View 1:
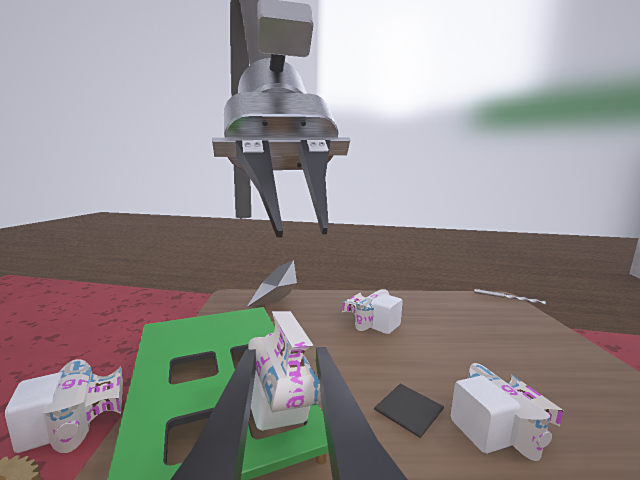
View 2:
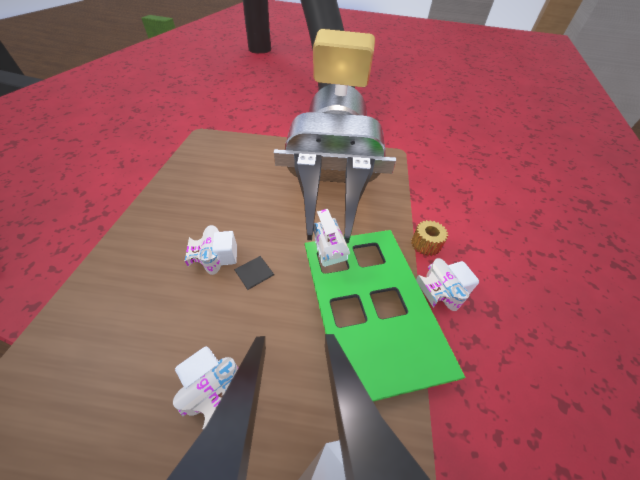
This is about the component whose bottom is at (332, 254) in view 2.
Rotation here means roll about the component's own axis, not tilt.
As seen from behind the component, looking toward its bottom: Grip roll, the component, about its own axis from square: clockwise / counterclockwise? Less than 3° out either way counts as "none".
Counterclockwise

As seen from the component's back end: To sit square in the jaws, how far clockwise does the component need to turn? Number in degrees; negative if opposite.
18.6

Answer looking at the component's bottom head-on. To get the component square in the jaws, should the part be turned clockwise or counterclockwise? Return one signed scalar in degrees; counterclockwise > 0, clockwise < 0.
18.6
